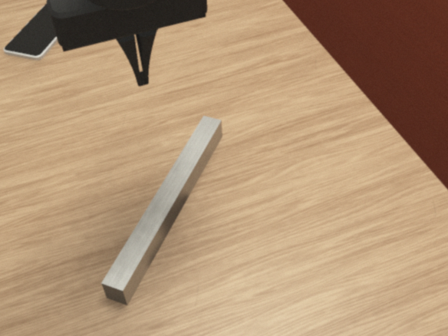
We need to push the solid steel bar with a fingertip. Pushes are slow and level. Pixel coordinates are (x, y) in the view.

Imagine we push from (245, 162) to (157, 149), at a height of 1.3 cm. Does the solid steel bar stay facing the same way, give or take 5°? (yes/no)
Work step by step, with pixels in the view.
In the view, it goes mostly left.
The center of mass is at (169, 200).
The push's line passes above the center of mass.
Pushing left, above the center of mass, turns it counterclockwise.
Answer: no
